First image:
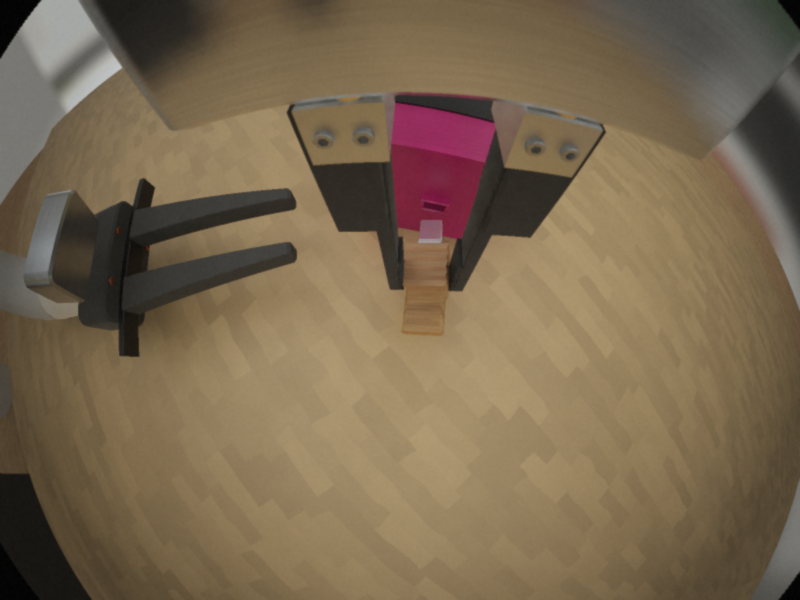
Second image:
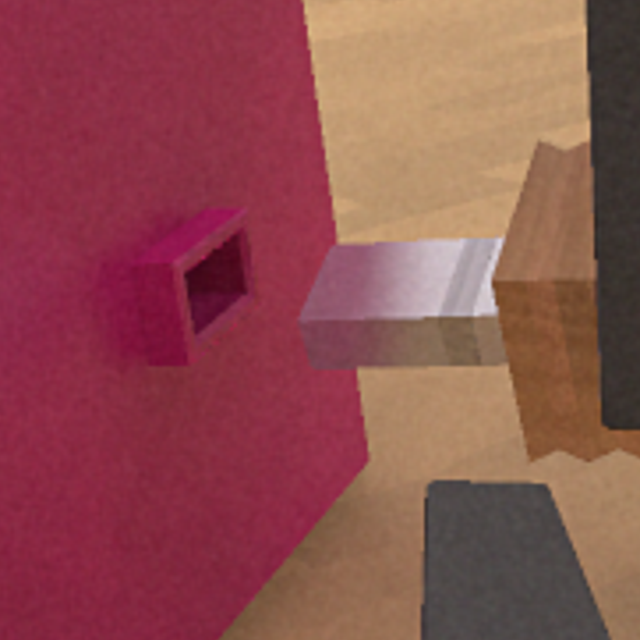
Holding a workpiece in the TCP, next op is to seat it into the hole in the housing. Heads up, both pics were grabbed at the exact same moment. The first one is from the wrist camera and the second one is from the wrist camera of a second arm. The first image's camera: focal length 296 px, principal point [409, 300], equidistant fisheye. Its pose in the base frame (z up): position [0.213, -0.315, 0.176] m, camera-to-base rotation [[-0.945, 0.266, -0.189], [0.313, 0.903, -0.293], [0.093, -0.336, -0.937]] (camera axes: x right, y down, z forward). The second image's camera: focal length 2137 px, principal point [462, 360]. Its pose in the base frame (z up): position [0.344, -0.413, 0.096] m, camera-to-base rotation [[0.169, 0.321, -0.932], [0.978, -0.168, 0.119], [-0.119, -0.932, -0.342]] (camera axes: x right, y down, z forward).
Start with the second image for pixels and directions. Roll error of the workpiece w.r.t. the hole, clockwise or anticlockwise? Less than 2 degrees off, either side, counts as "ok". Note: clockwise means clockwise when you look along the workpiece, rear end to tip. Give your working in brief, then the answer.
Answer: Across its tip, its midline runs from [314, 283] to [326, 328]
Matched to the hole, that would run from [316, 279] to [324, 332]
So it's rolled about 16° anticlockwise
Answer: Anticlockwise
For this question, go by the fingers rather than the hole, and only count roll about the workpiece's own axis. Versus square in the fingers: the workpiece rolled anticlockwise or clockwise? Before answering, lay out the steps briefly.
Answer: Across its tip, its midline runs from [314, 283] to [326, 328]
Square in the fingers, that would run from [315, 280] to [325, 331]
So it's rolled about 10° anticlockwise
Answer: Anticlockwise
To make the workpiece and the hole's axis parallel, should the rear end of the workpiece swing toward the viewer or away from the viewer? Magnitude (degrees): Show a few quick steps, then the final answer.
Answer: Tip at [320, 306]
20 mm back along its center line: [529, 299]
If it were straight, that would be at [526, 304]
The difference has a component of 3.8 px away from the viewer
At about 3.32 px/mm, that's 3.8 / 3.32 = 1.1 mm
Its rear end leans asin(1.1 / 20) = 3° that way, so its tip points toward the viewer
Answer: 3 degrees toward
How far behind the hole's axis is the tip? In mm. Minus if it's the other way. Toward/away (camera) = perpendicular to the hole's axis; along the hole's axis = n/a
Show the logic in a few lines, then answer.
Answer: The second image: tip at [320, 306], hole at [221, 284]
The first image: tip at [431, 222], hole at [434, 207]
Let g be the gap along the axis, d the offset away from the second image's camera, and s the offset downward in the second image
s ≈ 2.1 mm
In the second image it looks 9.1 mm out along the axis: 0.9 g + 0.43 d = 9.1
In the first image it looks 0.0 mm across the axis (right is positive): 0.92 d - 0.4 s = 0.0
Solving: g = 9.7 mm, d = 0.9 mm
Answer: 0.9
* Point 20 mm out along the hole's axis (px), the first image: [429, 235]
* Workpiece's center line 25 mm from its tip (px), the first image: [428, 259]
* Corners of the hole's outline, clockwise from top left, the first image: [424, 202], [445, 207], [443, 212], [422, 208]
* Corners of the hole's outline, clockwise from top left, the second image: [187, 276], [243, 232], [253, 292], [198, 339]
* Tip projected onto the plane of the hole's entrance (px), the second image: [226, 307]
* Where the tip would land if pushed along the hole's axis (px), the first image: [433, 210]
